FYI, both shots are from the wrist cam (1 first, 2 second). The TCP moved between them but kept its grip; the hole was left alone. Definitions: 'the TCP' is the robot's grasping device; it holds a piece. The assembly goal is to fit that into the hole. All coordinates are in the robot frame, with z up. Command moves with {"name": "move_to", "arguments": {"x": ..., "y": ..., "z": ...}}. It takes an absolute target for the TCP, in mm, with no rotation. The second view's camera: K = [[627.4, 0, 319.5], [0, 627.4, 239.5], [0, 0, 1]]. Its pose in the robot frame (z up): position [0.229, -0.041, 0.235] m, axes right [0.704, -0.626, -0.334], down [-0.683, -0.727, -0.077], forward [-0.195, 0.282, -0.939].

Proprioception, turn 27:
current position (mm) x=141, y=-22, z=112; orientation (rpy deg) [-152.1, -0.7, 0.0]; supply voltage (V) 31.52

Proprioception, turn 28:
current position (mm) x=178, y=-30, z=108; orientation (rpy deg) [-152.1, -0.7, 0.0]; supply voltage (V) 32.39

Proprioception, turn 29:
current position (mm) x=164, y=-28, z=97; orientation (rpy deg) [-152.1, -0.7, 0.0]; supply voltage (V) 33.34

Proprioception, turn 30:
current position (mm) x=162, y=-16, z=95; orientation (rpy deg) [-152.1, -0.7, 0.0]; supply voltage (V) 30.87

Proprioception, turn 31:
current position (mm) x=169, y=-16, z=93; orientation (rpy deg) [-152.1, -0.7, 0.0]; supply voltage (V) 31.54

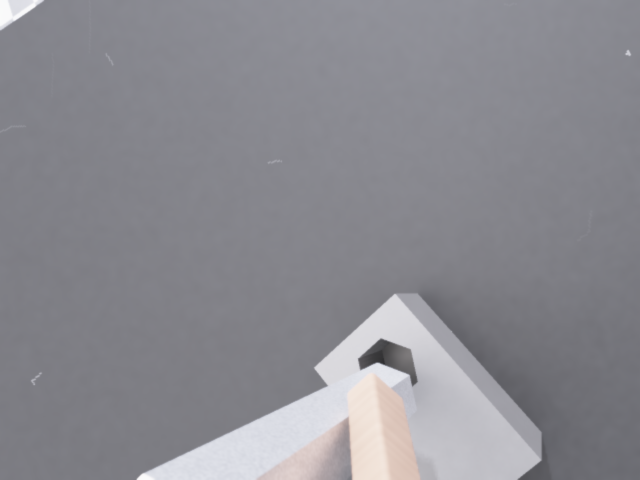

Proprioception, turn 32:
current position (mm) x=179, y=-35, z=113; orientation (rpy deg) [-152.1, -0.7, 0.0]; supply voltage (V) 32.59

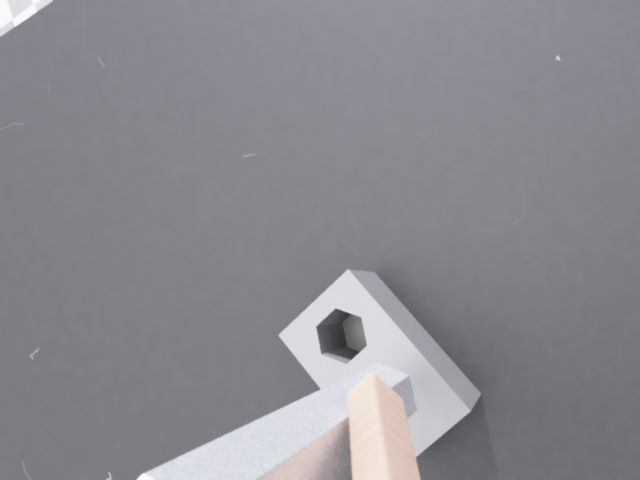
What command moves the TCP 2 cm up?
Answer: {"name": "move_to", "arguments": {"x": 179, "y": -35, "z": 133}}
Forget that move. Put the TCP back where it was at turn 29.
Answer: {"name": "move_to", "arguments": {"x": 164, "y": -28, "z": 97}}
